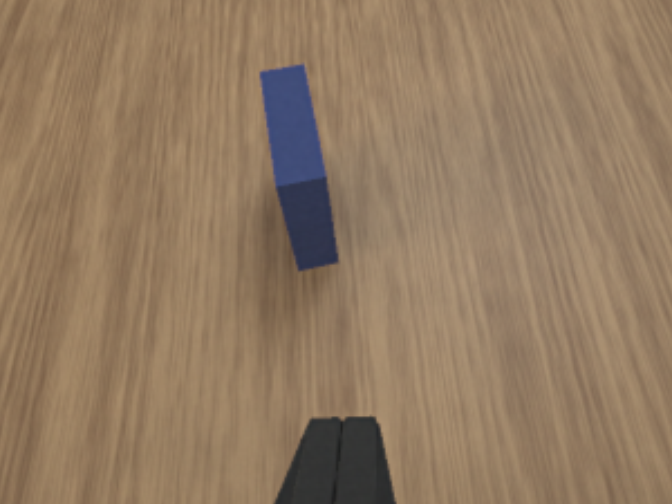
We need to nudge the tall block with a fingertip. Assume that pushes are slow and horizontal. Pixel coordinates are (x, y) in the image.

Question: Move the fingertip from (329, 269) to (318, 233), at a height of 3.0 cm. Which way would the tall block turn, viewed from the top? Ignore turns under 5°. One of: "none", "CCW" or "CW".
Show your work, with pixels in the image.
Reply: In the image, it goes mostly up.
The center of mass is at (301, 172). Projected to the push's height, it's at (304, 186).
The push's line passes through the center of mass.
Pushing up, through the center of mass, slides it with almost no turn.
Answer: none
